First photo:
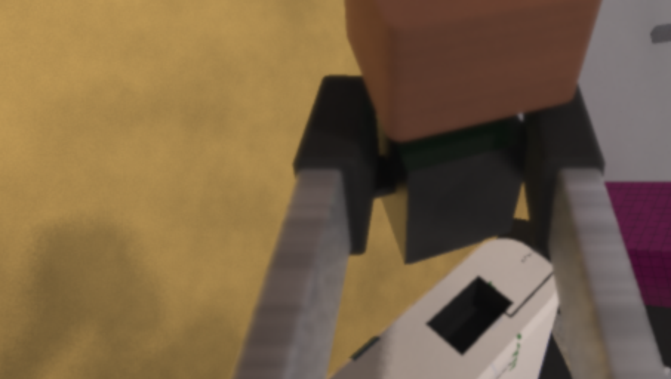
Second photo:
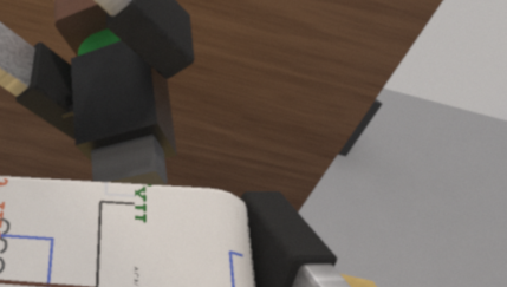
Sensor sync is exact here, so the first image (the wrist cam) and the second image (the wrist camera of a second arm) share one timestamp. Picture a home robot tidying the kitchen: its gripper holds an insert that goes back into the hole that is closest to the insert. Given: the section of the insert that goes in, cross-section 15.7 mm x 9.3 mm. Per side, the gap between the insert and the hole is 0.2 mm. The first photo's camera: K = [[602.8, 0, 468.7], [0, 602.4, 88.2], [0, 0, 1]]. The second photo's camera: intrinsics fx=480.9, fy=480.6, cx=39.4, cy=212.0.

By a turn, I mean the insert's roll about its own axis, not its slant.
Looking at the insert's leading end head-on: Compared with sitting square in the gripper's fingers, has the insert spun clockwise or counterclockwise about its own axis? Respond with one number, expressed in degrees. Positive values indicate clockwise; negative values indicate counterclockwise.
21

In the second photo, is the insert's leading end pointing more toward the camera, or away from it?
toward
